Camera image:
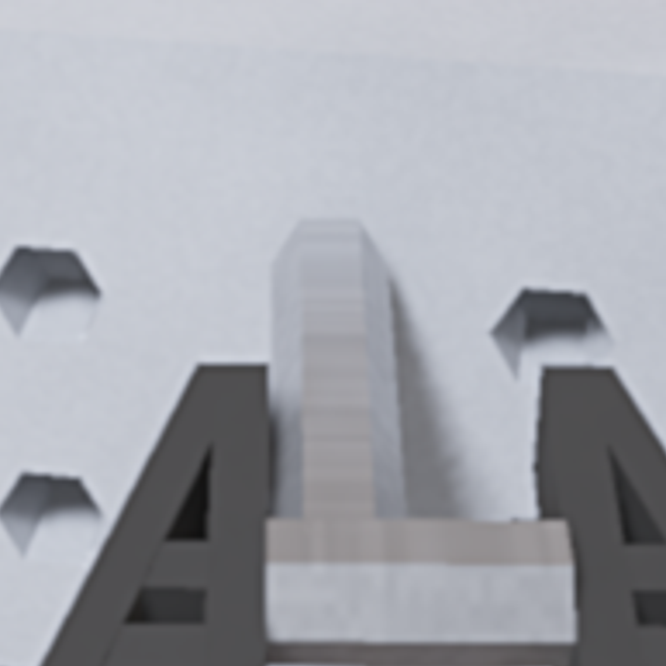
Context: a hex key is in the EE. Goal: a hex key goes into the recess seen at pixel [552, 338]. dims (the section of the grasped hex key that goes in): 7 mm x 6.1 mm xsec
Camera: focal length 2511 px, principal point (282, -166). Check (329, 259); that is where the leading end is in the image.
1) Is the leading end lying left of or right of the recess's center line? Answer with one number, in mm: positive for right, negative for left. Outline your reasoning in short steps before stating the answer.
Leading end at (329, 259), recess at (552, 338)
Gap along the axis ≈ 2.0 mm
Pushed straight in, it lands at (333, 244)
Its miss has a component of 232.5 px left
Scale that way ≈ 16.39 px/mm
Offset = 232.5 / 16.39 = 14.2 mm
Final answer: -14.2
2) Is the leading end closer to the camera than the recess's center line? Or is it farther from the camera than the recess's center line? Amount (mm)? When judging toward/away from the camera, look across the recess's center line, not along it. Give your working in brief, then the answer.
Leading end at (329, 259), recess at (552, 338)
Gap along the axis ≈ 2.0 mm
Pushed straight in, it lands at (333, 244)
Its miss has a component of 46.9 px closer to the camera
Scale that way ≈ 14.49 px/mm
Offset = 46.9 / 14.49 = 3.2 mm
Final answer: 3.2 mm closer
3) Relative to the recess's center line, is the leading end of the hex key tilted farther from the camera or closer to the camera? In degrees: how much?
1° closer
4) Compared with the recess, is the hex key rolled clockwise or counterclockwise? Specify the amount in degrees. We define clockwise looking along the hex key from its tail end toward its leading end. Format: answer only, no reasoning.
0°
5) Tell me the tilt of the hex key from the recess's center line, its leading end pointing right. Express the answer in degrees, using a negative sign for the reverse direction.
-9
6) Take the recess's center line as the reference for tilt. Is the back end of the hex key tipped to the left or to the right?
right
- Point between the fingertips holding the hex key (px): (402, 416)
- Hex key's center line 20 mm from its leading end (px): (335, 453)
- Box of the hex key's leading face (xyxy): [282, 221, 376, 297]
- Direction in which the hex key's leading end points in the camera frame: [0.00, -0.36, 0.93]
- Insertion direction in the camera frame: [0.15, -0.31, 0.94]
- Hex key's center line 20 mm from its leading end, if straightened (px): (278, 435)
